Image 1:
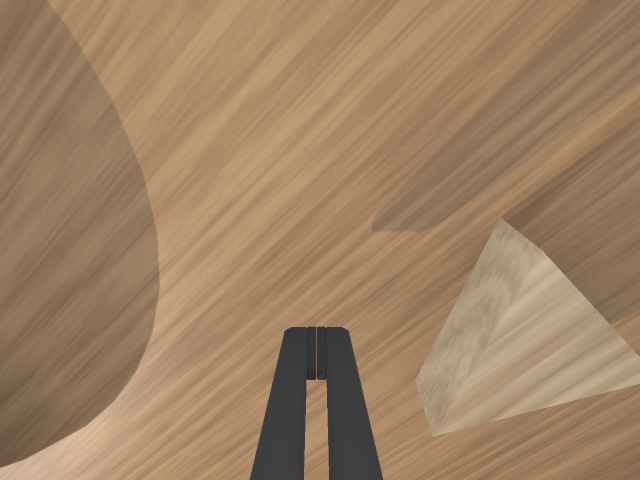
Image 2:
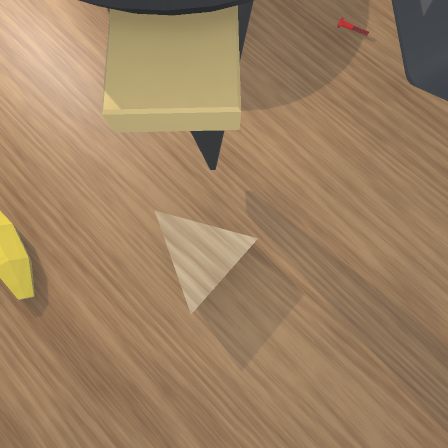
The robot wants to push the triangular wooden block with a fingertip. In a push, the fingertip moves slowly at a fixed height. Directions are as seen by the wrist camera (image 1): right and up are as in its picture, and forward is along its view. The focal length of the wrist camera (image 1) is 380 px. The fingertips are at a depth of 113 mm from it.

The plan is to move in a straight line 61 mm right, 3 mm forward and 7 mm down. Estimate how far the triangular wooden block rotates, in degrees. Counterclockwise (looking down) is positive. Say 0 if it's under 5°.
0

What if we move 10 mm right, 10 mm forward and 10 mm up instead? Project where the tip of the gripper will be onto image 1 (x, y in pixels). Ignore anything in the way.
(347, 293)

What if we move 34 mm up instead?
(316, 219)

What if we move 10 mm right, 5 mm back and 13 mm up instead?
(350, 290)

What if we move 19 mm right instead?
(381, 331)
